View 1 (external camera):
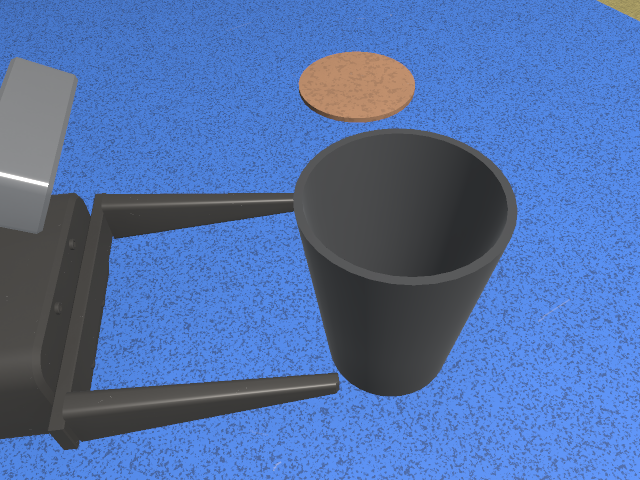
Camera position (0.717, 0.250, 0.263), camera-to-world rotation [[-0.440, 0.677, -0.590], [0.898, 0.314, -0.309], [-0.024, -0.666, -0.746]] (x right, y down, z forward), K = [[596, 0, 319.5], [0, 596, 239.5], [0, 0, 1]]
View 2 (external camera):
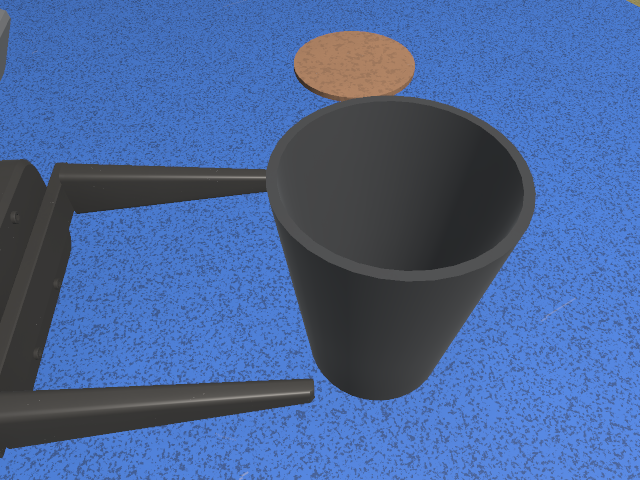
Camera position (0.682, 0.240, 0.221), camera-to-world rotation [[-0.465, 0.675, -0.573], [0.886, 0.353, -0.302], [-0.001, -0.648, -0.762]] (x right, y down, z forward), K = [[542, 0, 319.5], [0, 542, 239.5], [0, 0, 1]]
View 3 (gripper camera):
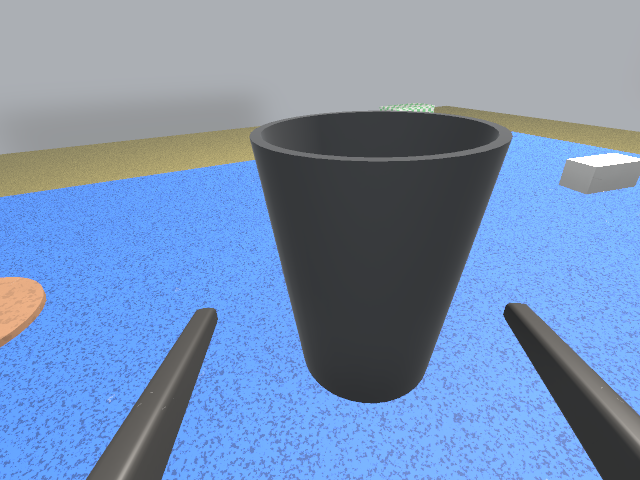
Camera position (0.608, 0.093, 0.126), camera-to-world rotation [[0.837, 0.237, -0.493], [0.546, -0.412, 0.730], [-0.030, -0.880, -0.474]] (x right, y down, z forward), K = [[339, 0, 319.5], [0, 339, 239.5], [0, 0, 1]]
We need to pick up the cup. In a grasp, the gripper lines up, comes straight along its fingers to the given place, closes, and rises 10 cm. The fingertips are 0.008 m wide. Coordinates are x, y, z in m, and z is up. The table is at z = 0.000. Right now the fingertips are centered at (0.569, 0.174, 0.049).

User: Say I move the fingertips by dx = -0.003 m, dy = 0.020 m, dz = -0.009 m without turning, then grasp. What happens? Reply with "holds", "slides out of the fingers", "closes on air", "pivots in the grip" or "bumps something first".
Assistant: holds

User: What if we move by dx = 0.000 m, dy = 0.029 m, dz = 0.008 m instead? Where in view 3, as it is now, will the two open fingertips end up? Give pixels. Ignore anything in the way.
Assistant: (270, 256) and (520, 251)

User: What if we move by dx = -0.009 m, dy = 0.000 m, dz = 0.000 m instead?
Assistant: (199, 305) and (475, 301)

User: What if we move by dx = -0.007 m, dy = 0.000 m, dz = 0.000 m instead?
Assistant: (204, 308) and (482, 303)

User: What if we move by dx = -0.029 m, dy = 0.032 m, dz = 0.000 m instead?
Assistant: (227, 252) and (443, 247)

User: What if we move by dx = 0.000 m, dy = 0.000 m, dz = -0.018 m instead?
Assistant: (225, 353) and (492, 349)

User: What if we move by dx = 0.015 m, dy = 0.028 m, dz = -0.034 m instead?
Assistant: (305, 352) and (536, 349)
